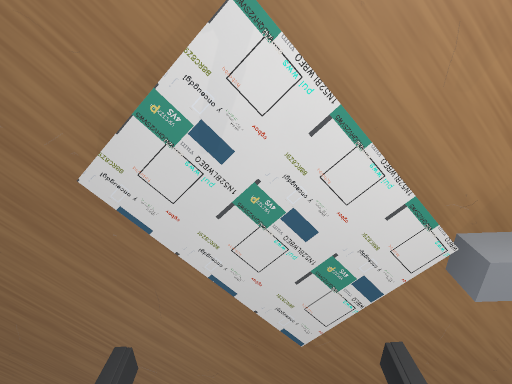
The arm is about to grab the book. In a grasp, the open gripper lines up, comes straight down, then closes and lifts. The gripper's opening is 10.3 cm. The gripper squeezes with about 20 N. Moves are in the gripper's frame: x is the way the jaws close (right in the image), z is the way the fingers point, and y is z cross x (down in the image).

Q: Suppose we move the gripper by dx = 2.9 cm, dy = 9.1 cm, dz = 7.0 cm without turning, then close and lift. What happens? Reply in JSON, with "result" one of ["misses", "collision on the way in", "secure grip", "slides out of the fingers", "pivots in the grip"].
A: {"result": "misses"}

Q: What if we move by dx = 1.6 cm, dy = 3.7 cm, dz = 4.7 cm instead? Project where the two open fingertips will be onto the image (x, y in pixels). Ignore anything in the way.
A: (201, 323) and (365, 320)
